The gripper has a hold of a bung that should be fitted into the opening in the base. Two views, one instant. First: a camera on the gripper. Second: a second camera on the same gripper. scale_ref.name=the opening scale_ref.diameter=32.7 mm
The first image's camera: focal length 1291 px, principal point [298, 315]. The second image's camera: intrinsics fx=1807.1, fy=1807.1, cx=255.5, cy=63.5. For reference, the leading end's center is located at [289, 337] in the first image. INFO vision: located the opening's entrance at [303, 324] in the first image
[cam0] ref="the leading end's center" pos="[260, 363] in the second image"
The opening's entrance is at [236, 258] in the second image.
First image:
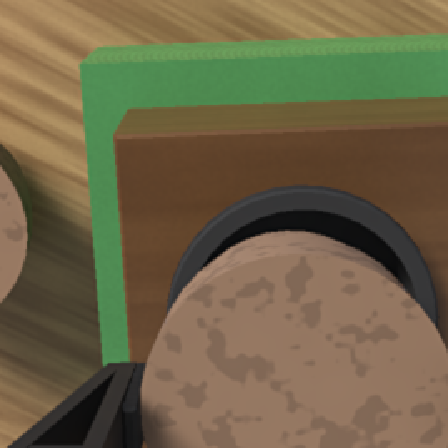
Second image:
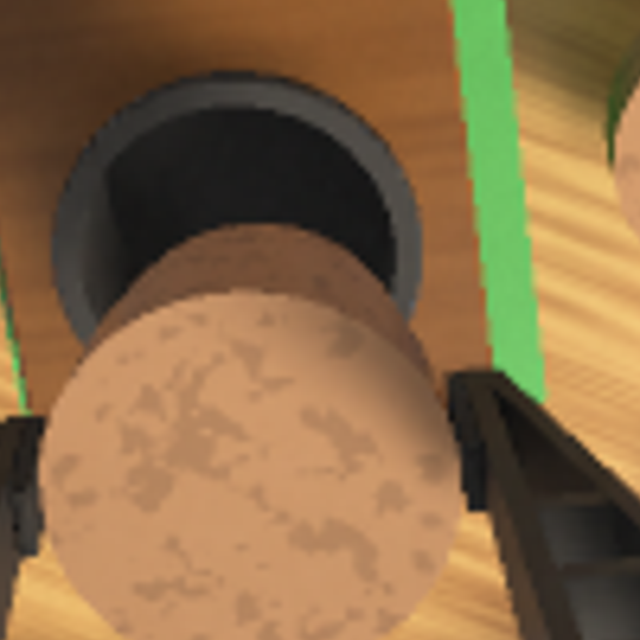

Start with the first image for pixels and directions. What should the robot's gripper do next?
Shift the bung 2 mm to the right and 4 mm further from the camera. Then push it straight in.
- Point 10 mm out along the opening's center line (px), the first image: [306, 346]
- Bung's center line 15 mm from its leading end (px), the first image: [294, 377]
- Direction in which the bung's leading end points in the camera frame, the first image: [-0.05, -0.29, 0.96]
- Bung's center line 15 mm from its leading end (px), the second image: [253, 435]
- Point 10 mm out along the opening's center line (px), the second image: [232, 295]
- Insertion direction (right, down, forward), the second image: [0.04, -0.25, 0.97]
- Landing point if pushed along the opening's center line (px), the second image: [266, 290]
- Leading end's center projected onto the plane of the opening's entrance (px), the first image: [284, 298]
